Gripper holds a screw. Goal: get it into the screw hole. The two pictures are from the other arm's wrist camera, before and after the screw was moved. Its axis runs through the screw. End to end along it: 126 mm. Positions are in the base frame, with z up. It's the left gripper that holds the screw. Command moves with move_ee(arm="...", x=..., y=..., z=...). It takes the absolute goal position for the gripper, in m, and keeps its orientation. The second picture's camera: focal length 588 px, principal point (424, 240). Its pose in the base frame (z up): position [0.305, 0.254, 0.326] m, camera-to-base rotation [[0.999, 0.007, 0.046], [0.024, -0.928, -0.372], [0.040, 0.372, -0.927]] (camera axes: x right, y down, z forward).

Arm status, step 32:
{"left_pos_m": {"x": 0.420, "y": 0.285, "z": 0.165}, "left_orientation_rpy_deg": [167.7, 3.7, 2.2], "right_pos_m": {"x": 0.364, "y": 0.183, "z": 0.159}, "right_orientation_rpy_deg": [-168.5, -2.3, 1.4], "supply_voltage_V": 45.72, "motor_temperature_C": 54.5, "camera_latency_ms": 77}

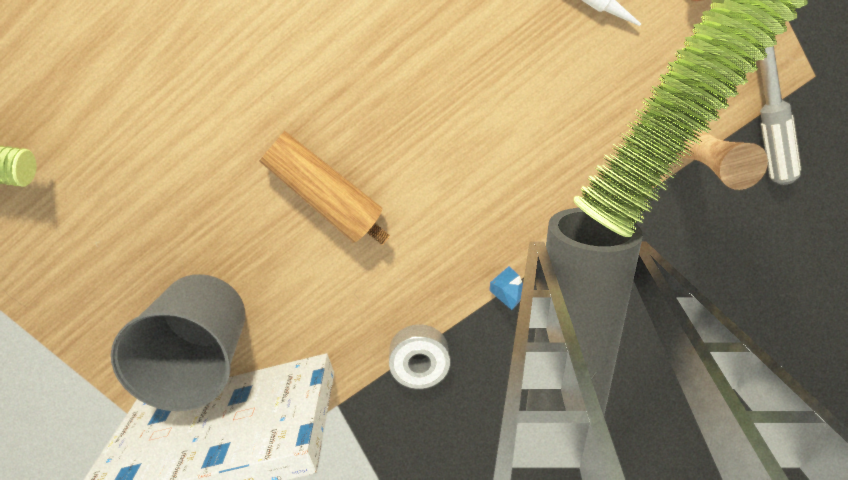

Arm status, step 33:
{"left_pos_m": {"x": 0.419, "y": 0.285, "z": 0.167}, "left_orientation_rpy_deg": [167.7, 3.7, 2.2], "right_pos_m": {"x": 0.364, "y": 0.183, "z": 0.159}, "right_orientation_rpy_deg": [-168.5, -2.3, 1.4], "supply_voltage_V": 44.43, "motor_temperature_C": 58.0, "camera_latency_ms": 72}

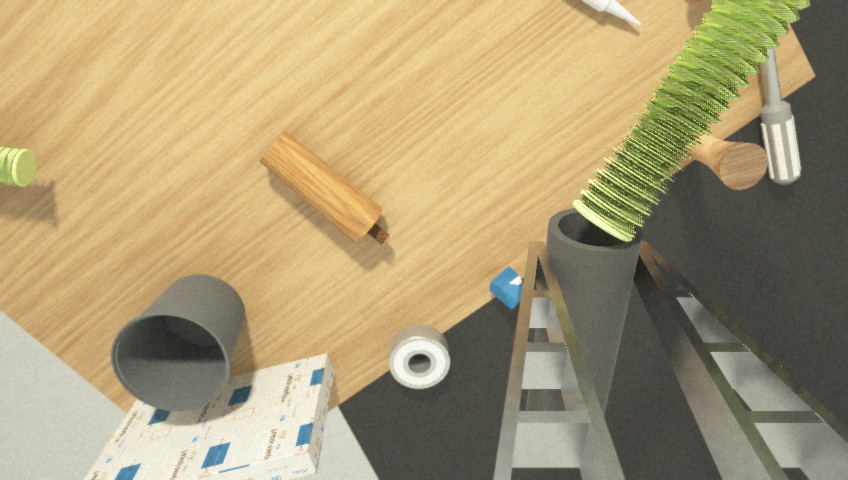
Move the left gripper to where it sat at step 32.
move_ee(arm="left", x=0.420, y=0.285, z=0.165)
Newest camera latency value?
72 ms
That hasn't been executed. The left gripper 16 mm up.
move_ee(arm="left", x=0.419, y=0.285, z=0.183)
